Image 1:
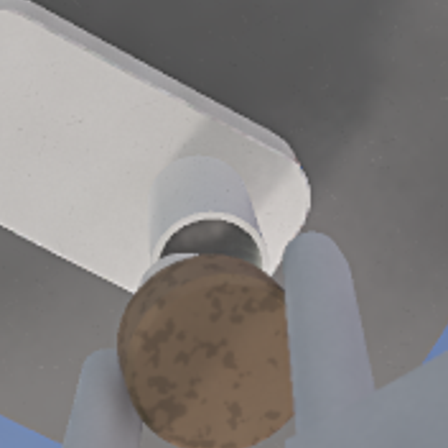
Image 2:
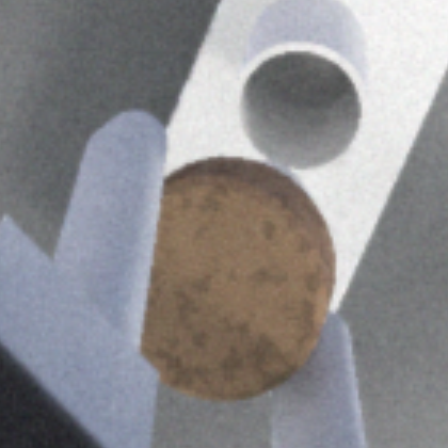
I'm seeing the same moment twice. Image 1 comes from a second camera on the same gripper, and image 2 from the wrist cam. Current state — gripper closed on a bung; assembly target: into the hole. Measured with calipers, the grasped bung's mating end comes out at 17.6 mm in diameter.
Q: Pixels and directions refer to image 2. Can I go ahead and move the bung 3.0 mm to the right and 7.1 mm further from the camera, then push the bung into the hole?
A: No. That move goes the wrong way. Tilt the bung's tail end 7° to the right and 5° further from the camera, pivoting on its tip. Move the bung 3.0 mm to the right and 7.1 mm nearer to the camera. Then slide it straight in.

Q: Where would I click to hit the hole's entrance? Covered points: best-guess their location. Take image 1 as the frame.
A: [210, 268]

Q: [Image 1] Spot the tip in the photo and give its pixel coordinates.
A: [182, 297]

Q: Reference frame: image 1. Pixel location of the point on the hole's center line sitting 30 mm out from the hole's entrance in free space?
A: [224, 340]

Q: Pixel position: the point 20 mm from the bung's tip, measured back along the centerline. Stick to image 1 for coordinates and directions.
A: [206, 340]

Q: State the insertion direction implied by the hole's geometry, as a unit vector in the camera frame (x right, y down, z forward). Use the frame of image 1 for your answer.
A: [-0.05, -0.13, 0.99]

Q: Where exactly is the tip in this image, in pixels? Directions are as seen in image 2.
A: [262, 213]

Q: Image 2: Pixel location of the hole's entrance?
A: [299, 110]

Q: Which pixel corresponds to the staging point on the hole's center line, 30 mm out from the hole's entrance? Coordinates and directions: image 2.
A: [290, 182]

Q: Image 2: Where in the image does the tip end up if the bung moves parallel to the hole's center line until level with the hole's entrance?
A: [273, 151]

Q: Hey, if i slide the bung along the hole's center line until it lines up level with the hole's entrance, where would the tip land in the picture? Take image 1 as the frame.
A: [175, 243]
